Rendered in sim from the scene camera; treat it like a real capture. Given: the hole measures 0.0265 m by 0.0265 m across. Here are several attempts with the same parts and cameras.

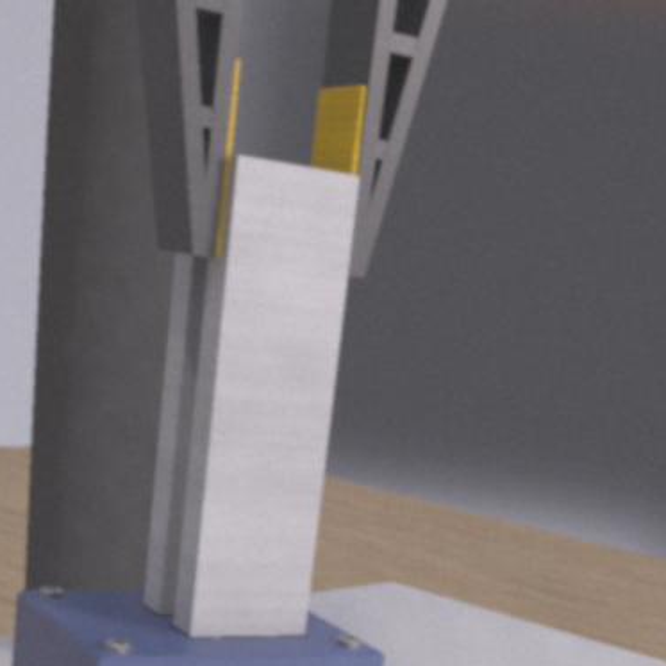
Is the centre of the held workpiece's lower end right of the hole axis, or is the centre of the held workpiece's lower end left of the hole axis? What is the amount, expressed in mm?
0.0 mm

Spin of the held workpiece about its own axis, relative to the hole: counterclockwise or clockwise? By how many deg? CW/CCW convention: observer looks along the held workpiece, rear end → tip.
0°

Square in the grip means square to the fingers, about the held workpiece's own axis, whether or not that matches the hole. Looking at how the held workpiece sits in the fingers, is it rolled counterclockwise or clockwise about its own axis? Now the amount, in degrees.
0°

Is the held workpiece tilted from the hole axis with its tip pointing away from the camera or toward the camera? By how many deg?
0°

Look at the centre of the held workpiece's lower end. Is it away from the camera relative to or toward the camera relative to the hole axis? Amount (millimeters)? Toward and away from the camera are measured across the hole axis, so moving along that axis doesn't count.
0.0 mm
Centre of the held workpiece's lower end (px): (223, 619)
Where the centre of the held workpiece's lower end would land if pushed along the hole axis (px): (223, 619)

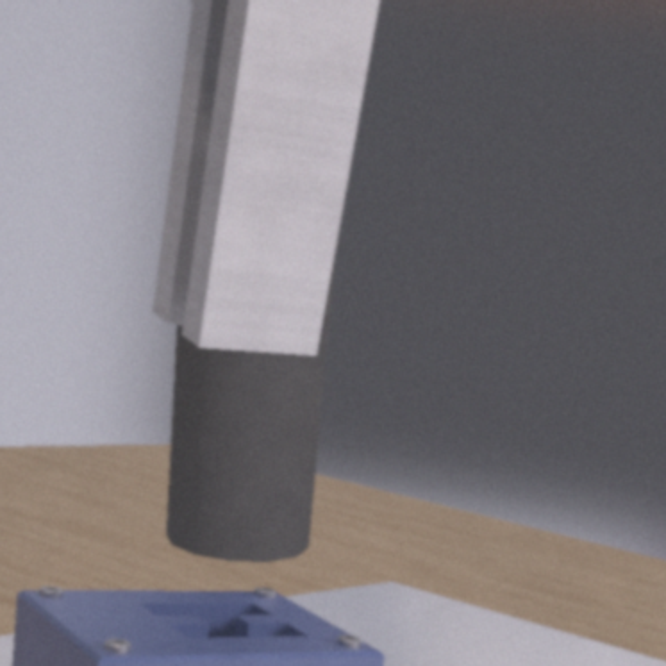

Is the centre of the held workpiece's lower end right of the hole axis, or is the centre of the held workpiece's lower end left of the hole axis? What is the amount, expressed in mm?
Left, 3.9 mm

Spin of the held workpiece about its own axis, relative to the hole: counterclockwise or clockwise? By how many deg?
0°

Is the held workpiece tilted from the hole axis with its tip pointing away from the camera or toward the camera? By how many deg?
Away, 10°

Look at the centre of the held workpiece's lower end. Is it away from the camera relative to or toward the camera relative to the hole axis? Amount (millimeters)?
Away, 6.0 mm
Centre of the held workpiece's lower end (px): (233, 333)
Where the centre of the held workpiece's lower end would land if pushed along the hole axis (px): (205, 610)

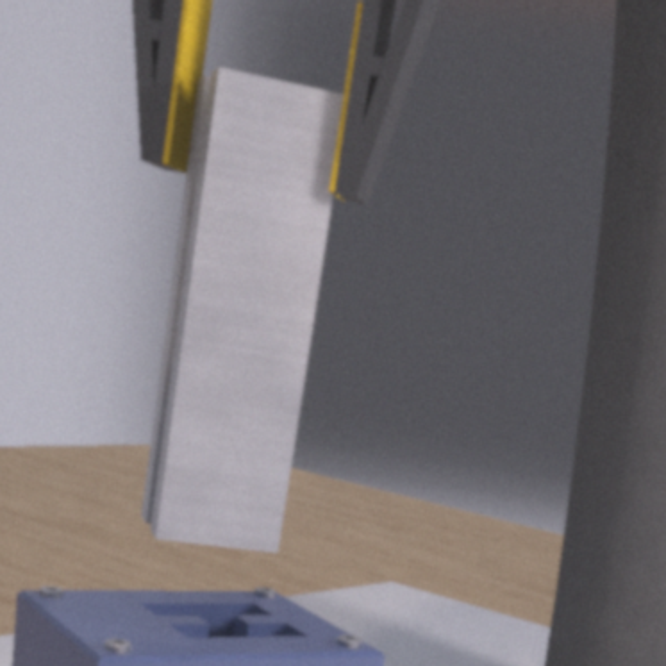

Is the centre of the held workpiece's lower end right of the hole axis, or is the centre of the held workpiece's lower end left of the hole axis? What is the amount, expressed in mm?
Left, 5.0 mm

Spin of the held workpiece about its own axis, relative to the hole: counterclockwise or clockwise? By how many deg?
Clockwise, 14°

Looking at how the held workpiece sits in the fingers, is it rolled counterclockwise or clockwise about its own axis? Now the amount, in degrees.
Counterclockwise, 23°

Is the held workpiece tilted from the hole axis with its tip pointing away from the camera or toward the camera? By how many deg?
Toward, 1°

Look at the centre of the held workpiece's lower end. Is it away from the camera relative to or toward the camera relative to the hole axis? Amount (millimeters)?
Away, 11.1 mm
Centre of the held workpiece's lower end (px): (207, 533)
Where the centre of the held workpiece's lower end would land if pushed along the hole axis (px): (200, 604)

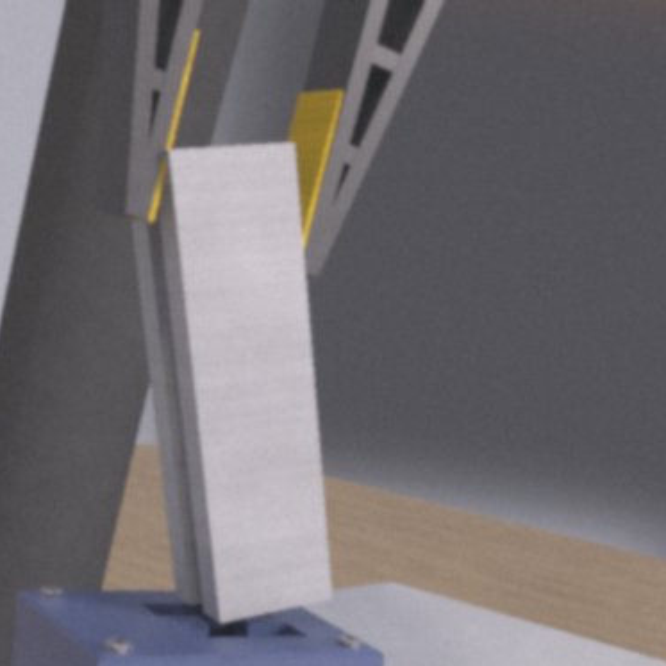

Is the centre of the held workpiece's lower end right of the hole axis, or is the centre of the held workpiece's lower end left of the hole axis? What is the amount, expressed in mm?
Right, 5.6 mm

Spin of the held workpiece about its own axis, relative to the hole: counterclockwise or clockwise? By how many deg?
Clockwise, 1°

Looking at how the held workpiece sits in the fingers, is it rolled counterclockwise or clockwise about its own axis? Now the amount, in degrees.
Clockwise, 2°

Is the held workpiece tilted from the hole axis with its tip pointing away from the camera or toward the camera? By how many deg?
Away, 3°

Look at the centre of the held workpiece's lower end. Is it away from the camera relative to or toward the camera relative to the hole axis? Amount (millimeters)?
Away, 7.9 mm
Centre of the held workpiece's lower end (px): (252, 597)
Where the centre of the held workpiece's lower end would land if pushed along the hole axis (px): (250, 613)

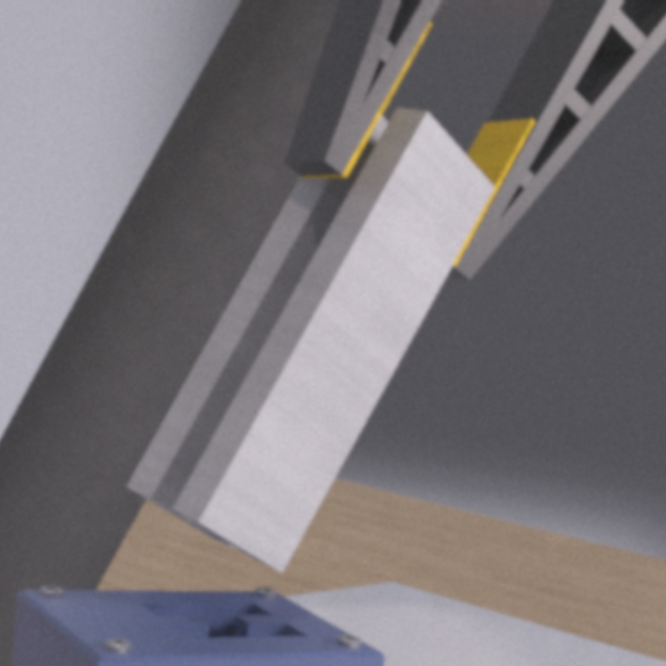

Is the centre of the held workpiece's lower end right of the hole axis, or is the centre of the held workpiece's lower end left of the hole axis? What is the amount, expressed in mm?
Left, 5.6 mm

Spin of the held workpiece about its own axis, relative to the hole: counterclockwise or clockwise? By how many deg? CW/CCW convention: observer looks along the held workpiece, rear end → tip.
Counterclockwise, 14°

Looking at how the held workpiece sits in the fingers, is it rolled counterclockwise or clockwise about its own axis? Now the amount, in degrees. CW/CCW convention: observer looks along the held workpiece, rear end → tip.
Counterclockwise, 14°

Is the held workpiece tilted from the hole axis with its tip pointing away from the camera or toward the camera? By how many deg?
Toward, 14°

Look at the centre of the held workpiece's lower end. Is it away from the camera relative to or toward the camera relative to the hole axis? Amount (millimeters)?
Toward, 2.8 mm
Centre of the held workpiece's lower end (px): (204, 529)
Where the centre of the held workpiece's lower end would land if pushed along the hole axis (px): (195, 620)

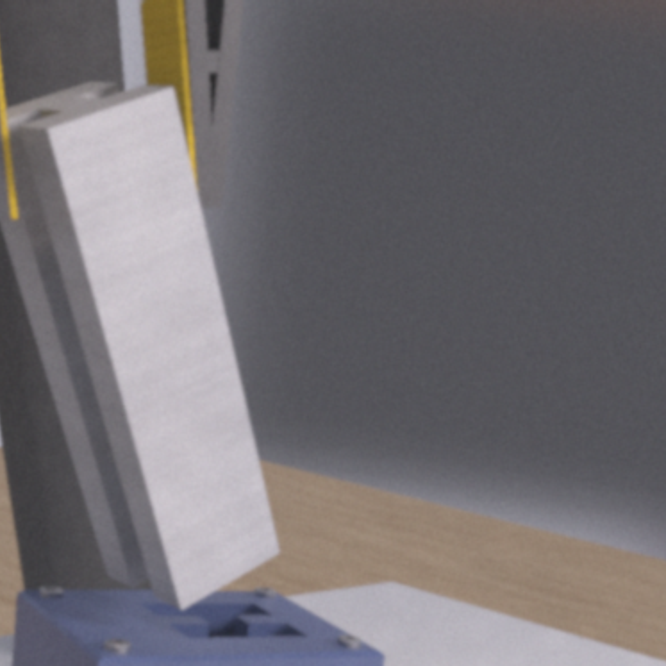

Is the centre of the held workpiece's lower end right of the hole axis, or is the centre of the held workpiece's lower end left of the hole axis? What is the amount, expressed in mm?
Left, 7.1 mm

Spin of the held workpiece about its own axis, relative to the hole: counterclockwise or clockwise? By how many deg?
Counterclockwise, 14°

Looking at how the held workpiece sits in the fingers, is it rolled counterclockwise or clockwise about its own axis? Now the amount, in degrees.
Counterclockwise, 14°

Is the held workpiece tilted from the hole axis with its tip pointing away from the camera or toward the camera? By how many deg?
Away, 17°

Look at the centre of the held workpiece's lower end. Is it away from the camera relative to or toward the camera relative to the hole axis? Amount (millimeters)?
Toward, 3.7 mm
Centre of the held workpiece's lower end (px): (193, 564)
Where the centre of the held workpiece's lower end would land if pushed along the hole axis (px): (187, 620)
